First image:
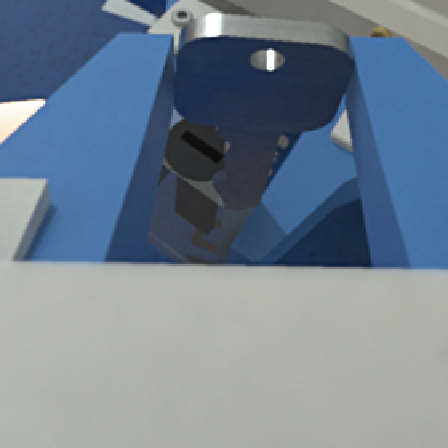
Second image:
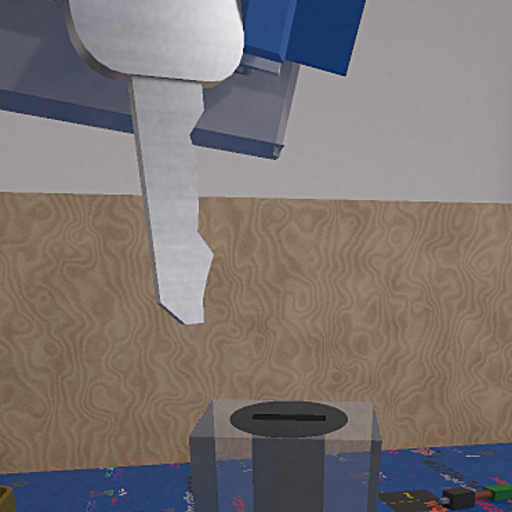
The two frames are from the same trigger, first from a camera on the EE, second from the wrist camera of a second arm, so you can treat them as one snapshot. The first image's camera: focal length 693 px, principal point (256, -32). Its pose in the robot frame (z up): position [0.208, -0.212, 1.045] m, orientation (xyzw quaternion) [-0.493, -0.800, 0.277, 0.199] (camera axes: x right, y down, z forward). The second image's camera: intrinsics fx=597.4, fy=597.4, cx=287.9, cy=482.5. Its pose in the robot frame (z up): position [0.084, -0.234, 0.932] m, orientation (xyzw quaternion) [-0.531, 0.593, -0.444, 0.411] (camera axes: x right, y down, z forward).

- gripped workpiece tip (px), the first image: (231, 204)
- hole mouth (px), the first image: (202, 146)
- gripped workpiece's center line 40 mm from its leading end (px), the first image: (261, 72)
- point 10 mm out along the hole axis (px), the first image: (205, 116)
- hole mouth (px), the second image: (288, 417)
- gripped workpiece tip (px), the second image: (192, 323)
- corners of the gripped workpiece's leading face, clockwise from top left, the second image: (180, 324), (198, 322), (203, 322), (185, 324)
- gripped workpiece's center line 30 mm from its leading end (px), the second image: (163, 64)
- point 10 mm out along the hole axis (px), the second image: (288, 336)
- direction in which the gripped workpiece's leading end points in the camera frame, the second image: [0.06, 0.94, 0.32]
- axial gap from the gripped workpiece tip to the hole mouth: 10 mm
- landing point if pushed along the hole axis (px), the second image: (196, 392)
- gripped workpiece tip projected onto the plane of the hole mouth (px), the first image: (226, 232)
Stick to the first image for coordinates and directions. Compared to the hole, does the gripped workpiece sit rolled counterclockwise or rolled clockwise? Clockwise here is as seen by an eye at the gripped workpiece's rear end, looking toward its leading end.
counterclockwise
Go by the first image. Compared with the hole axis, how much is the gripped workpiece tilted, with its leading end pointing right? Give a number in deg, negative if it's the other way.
-1
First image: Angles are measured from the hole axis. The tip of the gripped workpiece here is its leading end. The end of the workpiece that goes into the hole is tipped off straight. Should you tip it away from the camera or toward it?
toward
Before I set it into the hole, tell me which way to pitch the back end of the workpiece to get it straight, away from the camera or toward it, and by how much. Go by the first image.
Away from the camera by 6°
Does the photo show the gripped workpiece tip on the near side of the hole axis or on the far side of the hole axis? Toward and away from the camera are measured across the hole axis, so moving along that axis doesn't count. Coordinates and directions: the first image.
near side
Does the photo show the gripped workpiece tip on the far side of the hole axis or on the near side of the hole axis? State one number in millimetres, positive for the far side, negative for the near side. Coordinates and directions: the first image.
-16
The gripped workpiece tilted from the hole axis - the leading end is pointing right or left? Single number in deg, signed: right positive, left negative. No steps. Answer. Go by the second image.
3
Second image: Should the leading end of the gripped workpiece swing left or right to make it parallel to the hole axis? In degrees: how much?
left, 3°
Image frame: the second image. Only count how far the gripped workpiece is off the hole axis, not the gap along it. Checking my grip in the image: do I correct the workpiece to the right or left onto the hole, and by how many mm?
Right, 12 mm
